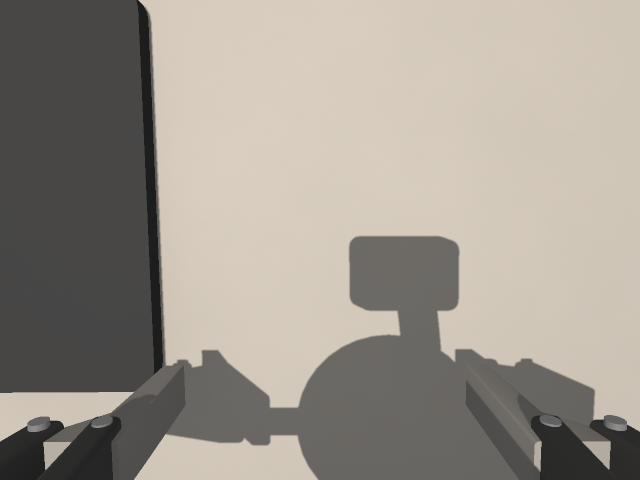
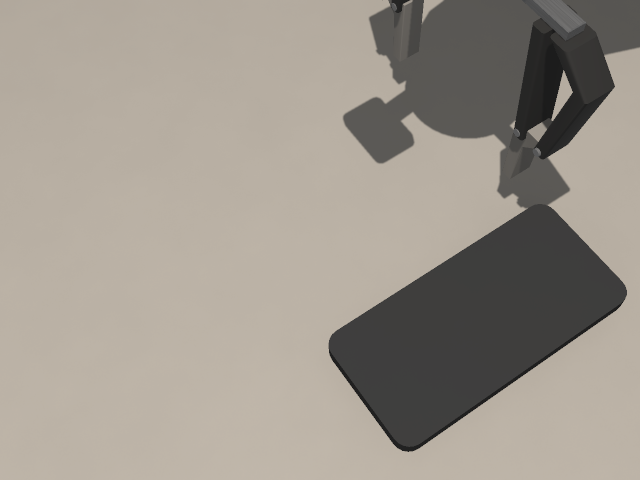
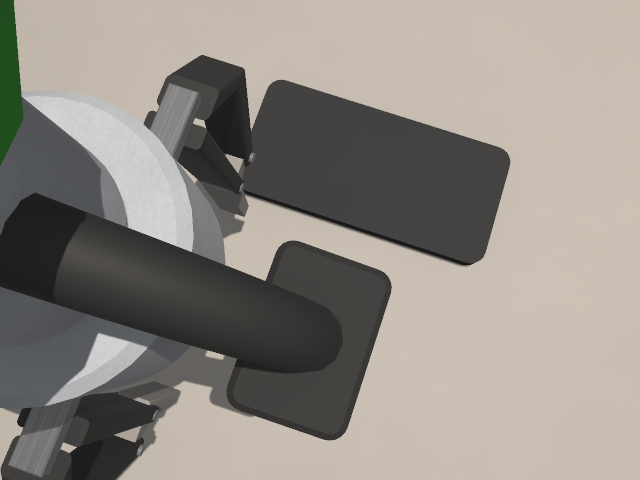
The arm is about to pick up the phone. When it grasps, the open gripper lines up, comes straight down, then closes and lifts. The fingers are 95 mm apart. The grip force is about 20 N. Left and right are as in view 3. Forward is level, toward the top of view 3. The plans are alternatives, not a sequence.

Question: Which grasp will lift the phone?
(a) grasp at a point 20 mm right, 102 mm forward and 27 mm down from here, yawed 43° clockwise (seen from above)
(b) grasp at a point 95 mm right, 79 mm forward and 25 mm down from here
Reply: (b)
